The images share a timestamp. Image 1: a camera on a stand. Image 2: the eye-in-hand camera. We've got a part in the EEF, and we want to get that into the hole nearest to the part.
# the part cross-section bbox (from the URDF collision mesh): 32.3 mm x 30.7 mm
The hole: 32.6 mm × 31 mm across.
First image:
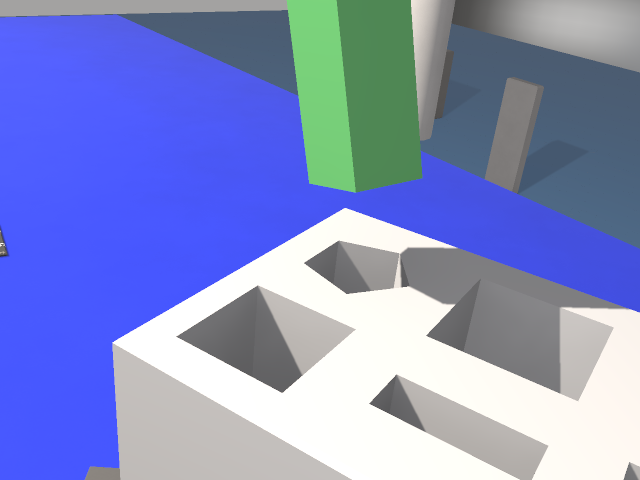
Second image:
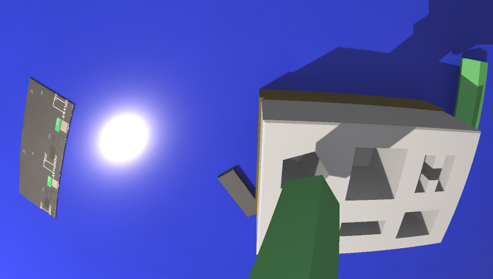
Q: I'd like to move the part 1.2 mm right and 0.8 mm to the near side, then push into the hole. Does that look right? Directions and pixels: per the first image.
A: Not yet. Swing the part's tail end 13 degrees right and 7 degrees to the near side, pivoting on its tip. Then make that move, and guide it straight in.
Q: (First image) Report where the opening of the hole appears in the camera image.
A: (359, 266)
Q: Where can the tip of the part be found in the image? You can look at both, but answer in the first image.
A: (368, 176)
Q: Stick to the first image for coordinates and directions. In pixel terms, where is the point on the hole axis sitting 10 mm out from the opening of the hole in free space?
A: (363, 237)
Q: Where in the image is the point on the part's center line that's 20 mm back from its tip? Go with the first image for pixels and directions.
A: (361, 105)
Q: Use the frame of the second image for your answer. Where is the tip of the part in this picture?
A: (308, 200)
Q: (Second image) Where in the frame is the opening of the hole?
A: (303, 174)
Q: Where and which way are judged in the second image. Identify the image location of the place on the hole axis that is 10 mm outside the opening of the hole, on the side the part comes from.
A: (305, 182)
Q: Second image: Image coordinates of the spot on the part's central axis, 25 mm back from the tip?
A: (303, 228)
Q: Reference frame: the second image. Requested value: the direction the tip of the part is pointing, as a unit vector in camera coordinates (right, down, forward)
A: [0.29, -0.33, 0.90]
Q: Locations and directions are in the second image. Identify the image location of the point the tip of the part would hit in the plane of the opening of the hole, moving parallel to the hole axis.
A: (301, 174)
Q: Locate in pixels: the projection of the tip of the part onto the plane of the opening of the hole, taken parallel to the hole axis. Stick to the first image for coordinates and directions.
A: (355, 264)
